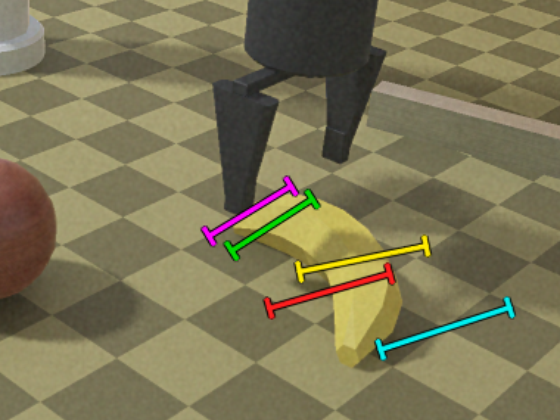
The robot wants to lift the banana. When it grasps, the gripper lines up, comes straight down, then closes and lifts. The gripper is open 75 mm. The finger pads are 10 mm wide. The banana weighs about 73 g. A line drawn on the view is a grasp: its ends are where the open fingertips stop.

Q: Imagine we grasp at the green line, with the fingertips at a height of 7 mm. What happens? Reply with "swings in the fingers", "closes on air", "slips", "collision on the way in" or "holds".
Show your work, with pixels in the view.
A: Open fingertips: (231, 250) and (312, 199)
Way in: clear.
The fingers overlap it by 18 mm from their tips.
Width at the pads: 27 mm
Once gripped, the pads press on it about 10° from head-on.
Weight: about 73 g
Center of mass: (333, 260), 50 mm horizontally from the middle of where it's gripped
The pads can hold that.
Answer: holds
